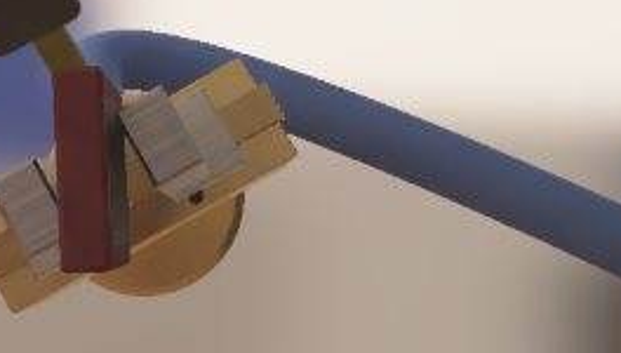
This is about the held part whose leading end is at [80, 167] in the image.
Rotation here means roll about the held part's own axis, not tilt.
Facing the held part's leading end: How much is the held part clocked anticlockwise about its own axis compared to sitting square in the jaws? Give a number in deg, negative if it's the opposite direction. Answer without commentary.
-26
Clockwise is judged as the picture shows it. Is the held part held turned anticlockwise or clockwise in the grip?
Clockwise
